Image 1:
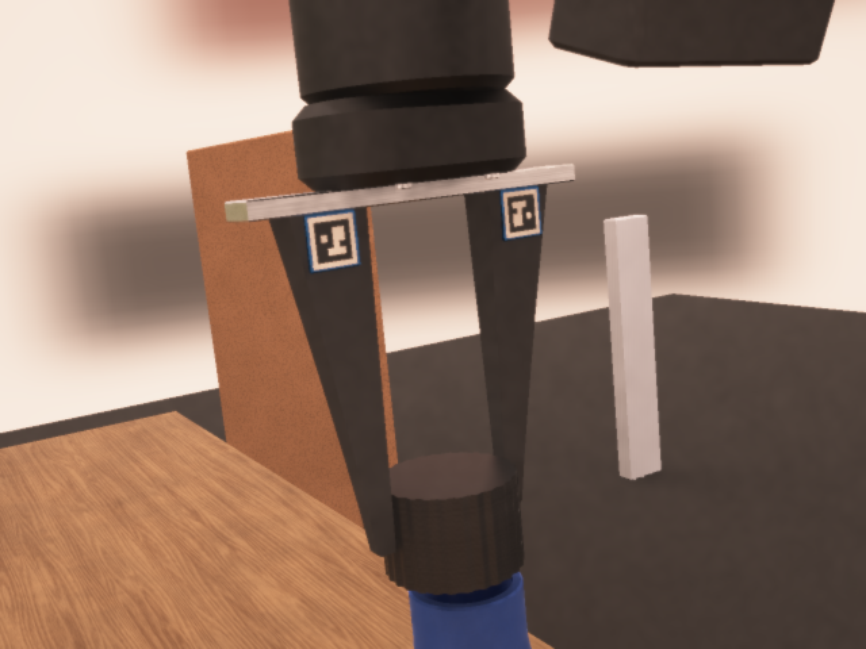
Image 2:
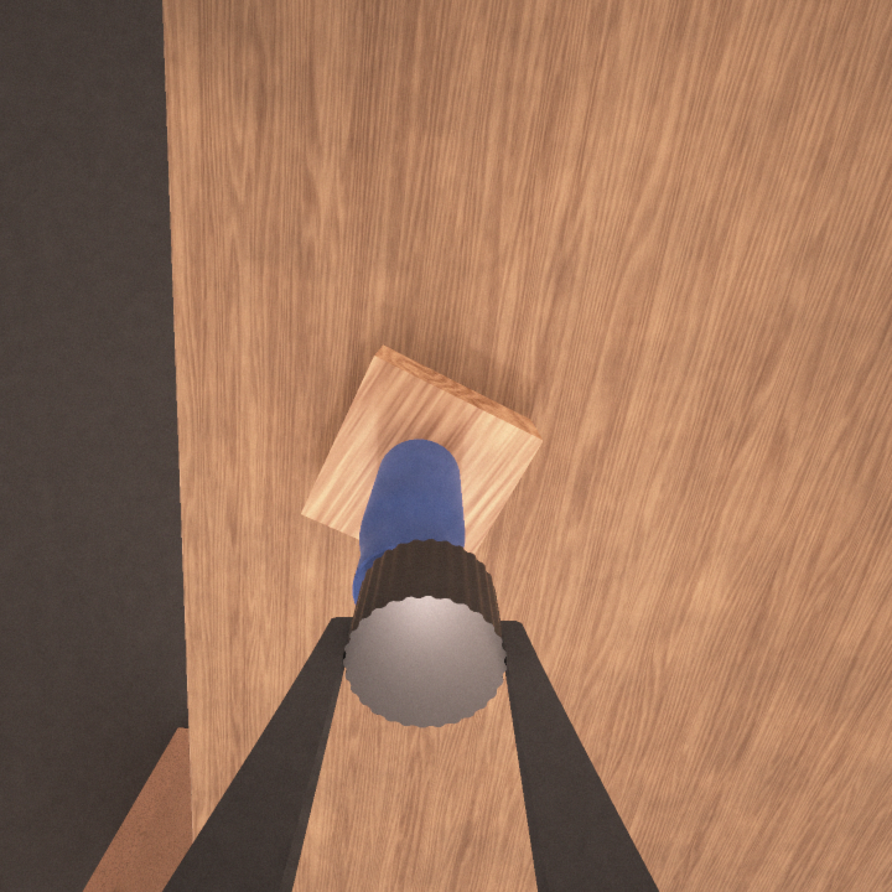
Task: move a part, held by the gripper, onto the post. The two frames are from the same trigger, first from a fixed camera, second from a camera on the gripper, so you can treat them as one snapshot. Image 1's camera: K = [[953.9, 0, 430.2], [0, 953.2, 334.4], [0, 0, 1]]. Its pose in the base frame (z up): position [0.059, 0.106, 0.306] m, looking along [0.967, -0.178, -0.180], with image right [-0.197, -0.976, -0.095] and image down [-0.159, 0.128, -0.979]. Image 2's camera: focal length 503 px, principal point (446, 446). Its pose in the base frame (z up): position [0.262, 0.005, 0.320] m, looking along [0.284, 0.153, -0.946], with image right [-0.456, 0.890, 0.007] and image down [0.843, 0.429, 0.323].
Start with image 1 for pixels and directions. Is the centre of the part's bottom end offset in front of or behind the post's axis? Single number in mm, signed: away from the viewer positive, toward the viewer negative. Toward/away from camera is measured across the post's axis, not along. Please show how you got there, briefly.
Image 1: leading end at (454, 562), post at (465, 581)
Image 2: leading end at (428, 598), post at (406, 593)
Let g be the gap along the axis, d the offset away from image 1's camera, and s the offset to the right in image 1
s ≈ -3.1 mm
In image 1 it looks 6.5 mm out along the axis: 0.91 g + 0.42 d = 6.5
In image 2 it looks 7.8 mm across the axis (right is positive): -0.52 d - 0.86 s = 7.8
Solving: g = 11.7 mm, d = -9.9 mm
Answer: -9.9
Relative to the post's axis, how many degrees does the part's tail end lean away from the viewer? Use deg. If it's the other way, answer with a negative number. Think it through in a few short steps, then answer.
Leading end at (454, 562)
30 mm back along its center line: (446, 479)
If it were straight, that would be at (446, 479)
The difference has a component of 0.0 px toward the viewer
At about 0.98 px/mm, that's 0.0 / 0.98 = 0.0 mm
Its tail end leans asin(0.0 / 30) = 0° that way
Answer: 0
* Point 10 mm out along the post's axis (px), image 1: (462, 555)
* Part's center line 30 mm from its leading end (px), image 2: (425, 660)
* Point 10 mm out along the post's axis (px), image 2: (404, 610)
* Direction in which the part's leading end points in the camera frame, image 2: [-0.01, -0.32, 0.95]
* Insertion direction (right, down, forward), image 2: [-0.01, -0.32, 0.95]
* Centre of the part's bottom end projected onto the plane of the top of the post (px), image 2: (428, 579)
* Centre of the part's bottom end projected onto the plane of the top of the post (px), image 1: (457, 595)
